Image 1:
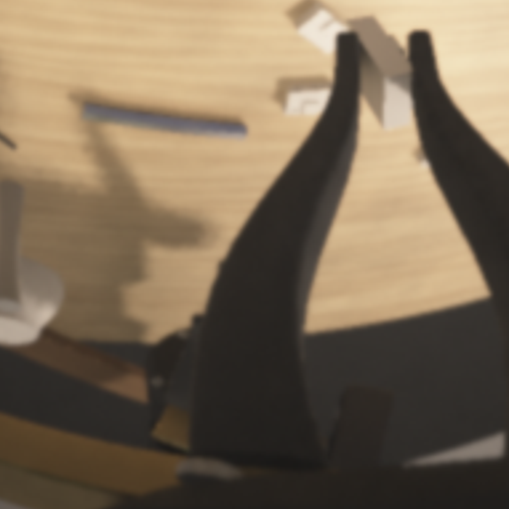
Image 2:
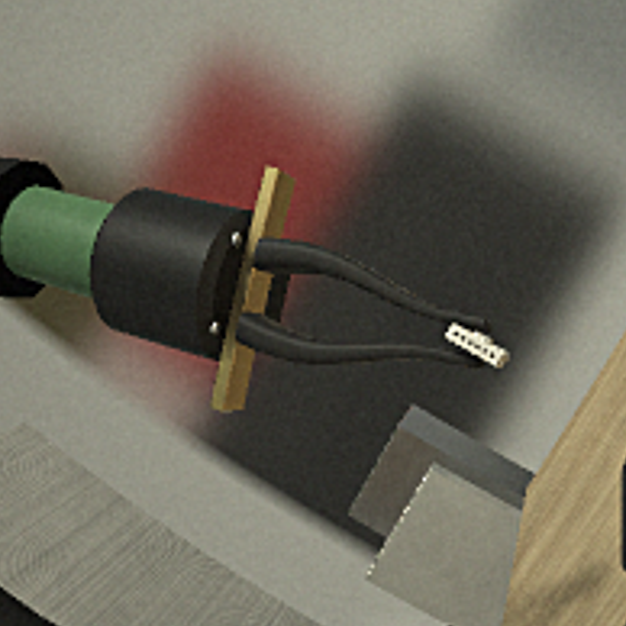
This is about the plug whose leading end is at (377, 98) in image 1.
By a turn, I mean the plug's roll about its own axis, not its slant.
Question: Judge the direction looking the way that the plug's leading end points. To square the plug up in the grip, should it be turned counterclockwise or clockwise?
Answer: clockwise
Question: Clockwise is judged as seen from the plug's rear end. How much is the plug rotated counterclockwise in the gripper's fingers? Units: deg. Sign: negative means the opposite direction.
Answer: 18.4
